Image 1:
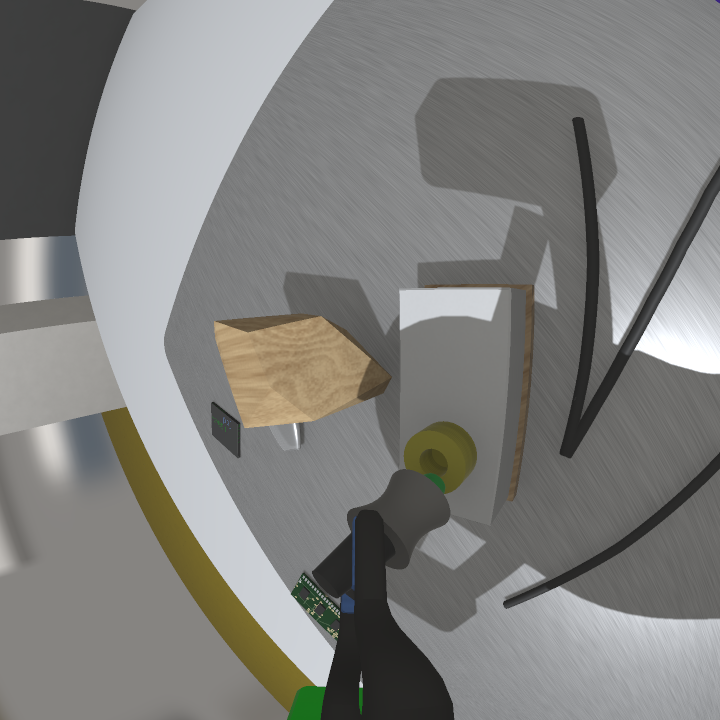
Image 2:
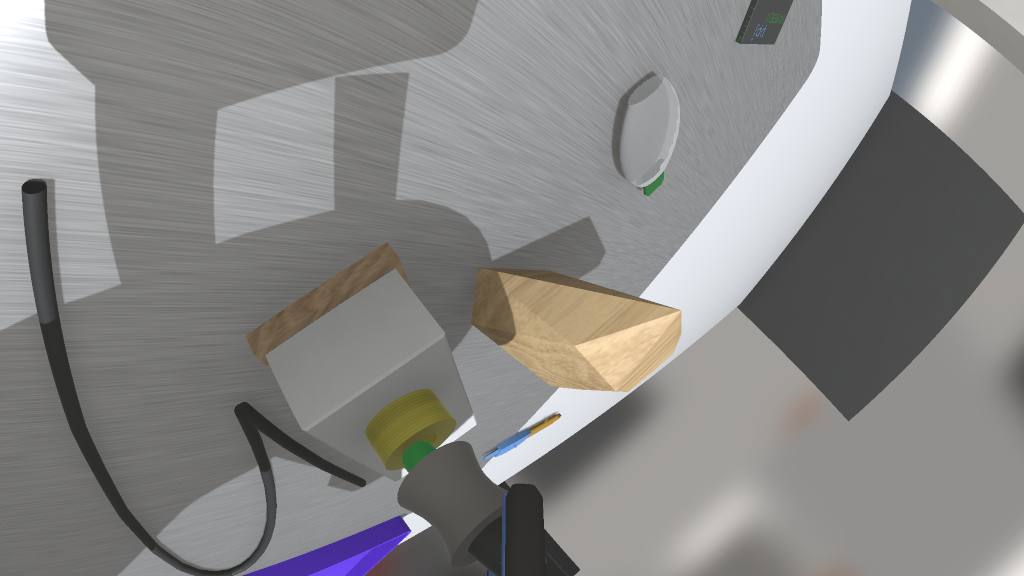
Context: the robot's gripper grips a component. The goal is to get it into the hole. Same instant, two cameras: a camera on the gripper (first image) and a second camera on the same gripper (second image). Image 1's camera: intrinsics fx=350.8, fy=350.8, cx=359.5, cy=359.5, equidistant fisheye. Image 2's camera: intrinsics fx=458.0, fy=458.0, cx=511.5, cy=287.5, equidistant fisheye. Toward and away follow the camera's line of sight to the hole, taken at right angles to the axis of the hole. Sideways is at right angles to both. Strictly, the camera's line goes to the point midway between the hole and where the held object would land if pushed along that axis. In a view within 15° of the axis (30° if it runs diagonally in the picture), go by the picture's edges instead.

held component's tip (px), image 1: [434, 483]
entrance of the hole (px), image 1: [433, 463]
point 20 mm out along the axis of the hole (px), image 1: [386, 501]
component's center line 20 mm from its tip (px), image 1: [380, 536]
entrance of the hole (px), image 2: [421, 445]
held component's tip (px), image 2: [415, 452]
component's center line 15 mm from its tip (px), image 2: [466, 508]
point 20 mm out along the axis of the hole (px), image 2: [483, 527]
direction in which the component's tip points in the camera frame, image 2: [-0.68, -0.47, 0.56]
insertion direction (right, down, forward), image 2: [-0.62, -0.66, 0.42]
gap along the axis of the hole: 0.17 cm
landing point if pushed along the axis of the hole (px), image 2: [410, 445]
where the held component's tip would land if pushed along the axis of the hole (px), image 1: [437, 480]

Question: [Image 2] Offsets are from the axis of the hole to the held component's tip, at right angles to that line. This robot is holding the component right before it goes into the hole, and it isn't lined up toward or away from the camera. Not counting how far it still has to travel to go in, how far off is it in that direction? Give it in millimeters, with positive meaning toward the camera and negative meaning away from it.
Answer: +4.2 mm

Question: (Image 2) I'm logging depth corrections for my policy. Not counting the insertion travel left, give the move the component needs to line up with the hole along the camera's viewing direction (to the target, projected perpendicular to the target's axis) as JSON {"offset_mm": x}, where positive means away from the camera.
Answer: {"offset_mm": 4.2}

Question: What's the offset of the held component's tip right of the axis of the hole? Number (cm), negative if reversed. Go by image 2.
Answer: -0.18

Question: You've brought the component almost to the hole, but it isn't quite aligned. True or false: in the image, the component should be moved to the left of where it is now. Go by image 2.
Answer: False

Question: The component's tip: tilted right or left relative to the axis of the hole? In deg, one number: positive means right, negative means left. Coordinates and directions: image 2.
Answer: -6

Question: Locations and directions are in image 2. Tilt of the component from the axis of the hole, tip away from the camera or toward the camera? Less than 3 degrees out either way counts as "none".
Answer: away

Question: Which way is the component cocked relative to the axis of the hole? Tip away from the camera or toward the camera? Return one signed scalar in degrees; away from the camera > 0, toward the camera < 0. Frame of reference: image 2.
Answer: 13
